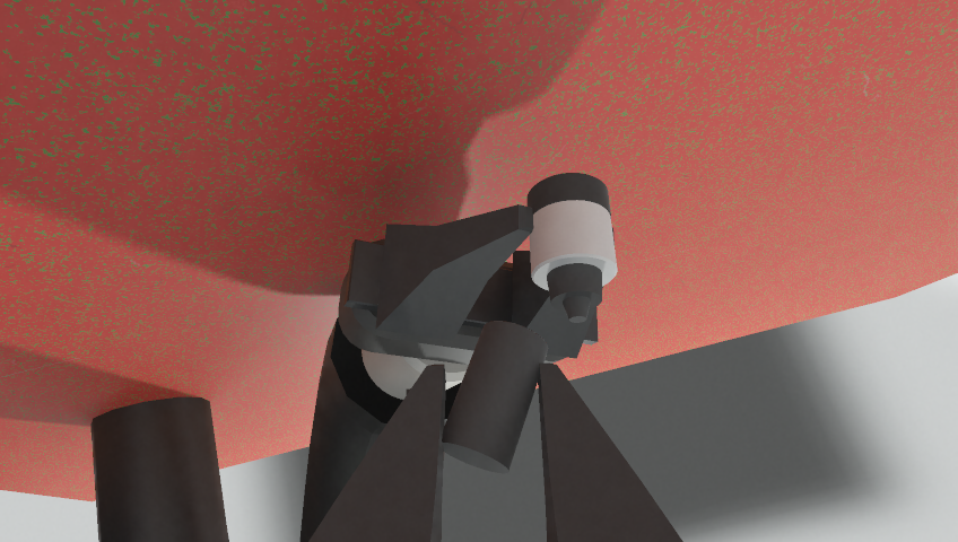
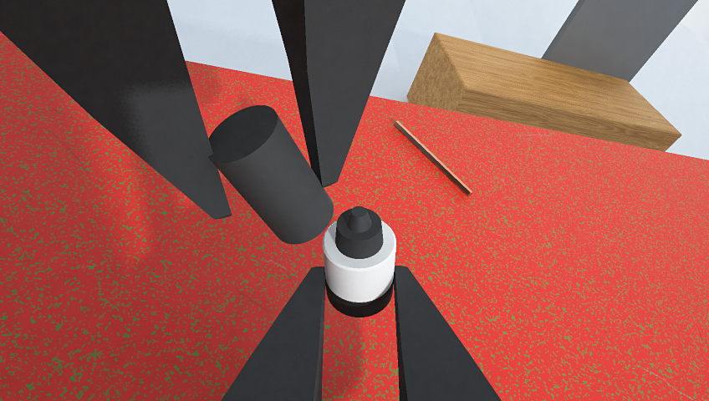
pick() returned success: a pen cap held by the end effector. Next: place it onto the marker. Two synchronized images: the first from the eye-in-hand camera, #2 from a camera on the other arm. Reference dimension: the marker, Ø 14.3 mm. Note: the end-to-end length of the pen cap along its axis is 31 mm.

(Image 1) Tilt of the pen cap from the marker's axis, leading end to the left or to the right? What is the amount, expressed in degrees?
right, 20°
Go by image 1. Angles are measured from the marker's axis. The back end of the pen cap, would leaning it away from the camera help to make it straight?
Yes
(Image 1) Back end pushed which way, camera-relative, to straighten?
Away from the camera.
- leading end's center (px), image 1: [515, 337]
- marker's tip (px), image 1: [578, 319]
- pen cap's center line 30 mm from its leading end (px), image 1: [473, 455]
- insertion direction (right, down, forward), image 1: [0.00, -0.89, 0.46]
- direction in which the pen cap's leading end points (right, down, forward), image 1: [0.34, -0.82, 0.47]
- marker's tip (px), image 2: [359, 211]
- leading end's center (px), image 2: [304, 217]
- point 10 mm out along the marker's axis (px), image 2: [358, 184]
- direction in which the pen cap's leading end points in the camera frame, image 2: [0.34, 0.60, 0.72]
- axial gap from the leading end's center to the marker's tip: 0.46 cm
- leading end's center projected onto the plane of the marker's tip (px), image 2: [305, 229]
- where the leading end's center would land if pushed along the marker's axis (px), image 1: [515, 320]
